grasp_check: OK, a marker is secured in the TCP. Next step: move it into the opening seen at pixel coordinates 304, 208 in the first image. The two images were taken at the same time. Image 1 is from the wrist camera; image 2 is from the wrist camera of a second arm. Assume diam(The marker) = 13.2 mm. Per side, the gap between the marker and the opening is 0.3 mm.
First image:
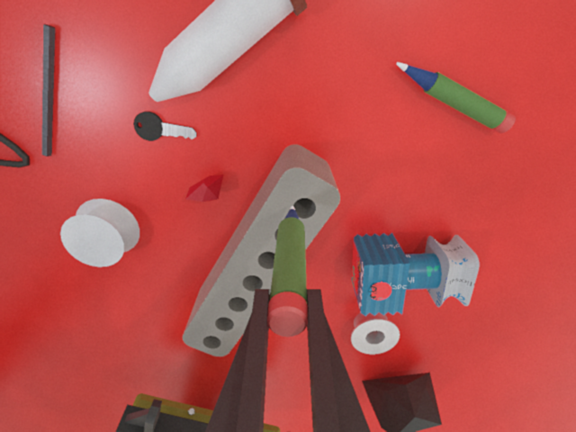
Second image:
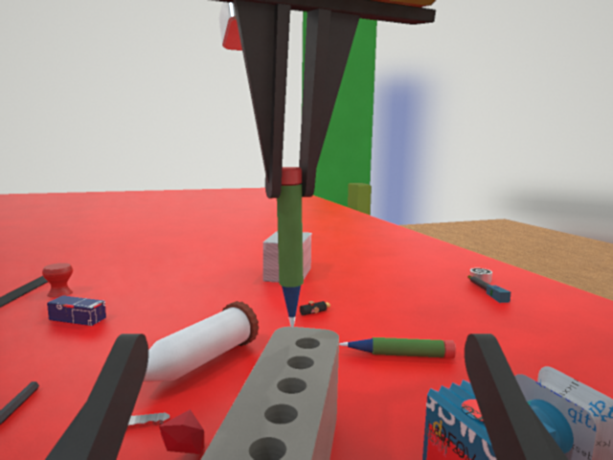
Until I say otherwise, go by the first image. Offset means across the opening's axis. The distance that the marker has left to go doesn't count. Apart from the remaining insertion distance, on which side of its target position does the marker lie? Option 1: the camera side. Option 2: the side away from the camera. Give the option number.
1
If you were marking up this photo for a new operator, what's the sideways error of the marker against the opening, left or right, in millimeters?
Left, 6.9 mm
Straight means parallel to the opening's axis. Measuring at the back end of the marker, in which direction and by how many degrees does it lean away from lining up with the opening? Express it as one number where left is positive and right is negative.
+2°
